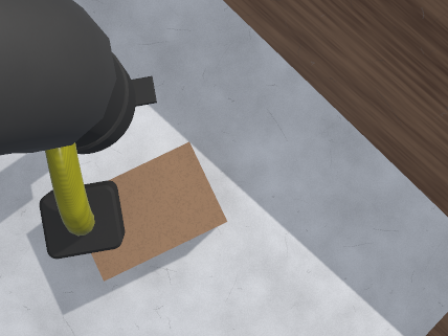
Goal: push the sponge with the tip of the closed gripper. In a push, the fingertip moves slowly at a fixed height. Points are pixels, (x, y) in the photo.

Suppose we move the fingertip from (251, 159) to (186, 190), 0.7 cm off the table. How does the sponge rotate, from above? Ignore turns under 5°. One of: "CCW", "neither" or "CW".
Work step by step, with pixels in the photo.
In the photo, it goes mostly left.
The center of mass is at (148, 209).
The push's line passes through the center of mass.
Pushing left, through the center of mass, slides it with almost no turn.
Answer: neither
